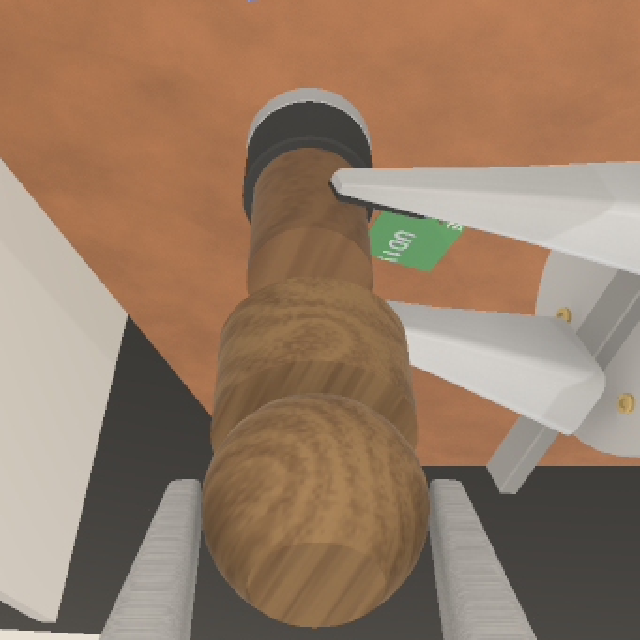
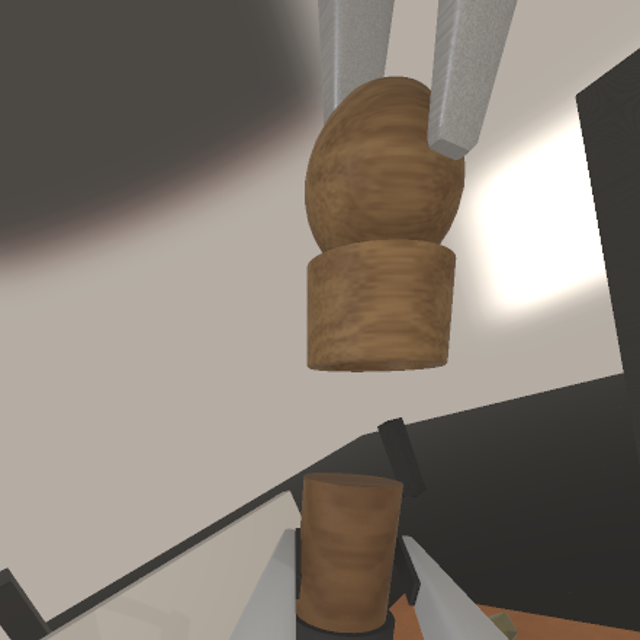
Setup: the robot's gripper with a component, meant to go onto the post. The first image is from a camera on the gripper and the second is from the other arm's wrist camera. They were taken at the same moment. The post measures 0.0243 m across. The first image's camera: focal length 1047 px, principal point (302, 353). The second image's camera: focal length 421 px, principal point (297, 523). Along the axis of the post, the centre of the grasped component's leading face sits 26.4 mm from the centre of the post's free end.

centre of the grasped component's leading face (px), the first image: (312, 351)
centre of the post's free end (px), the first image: (309, 283)
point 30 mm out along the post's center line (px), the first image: (310, 377)
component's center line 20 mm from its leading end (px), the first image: (314, 435)
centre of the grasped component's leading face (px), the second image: (375, 367)
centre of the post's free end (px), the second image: (353, 479)
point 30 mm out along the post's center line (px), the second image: (366, 349)
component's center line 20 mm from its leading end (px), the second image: (379, 270)
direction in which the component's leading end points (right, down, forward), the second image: [0.01, 0.96, 0.27]
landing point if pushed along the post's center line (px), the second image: (363, 479)
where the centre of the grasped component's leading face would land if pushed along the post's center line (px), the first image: (311, 270)
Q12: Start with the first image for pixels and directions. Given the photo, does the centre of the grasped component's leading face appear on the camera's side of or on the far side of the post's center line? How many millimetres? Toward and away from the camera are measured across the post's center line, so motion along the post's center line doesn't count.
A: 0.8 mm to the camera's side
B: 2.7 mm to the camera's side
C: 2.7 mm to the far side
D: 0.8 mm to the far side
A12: B
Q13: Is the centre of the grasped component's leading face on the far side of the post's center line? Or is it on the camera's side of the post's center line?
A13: camera's side
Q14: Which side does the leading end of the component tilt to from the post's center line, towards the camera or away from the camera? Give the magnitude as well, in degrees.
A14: 5° towards
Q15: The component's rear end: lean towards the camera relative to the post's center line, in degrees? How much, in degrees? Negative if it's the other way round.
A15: -5
